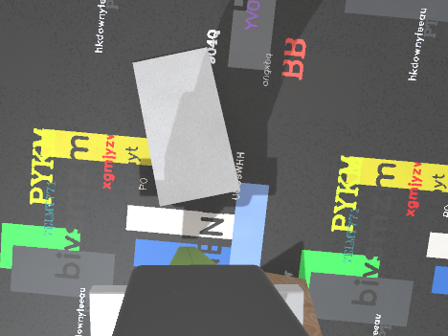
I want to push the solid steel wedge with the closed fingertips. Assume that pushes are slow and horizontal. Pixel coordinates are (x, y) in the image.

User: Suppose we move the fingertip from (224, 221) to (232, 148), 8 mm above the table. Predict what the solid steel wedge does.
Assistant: It slides, and turns counterclockwise by about 30° (seen from above).
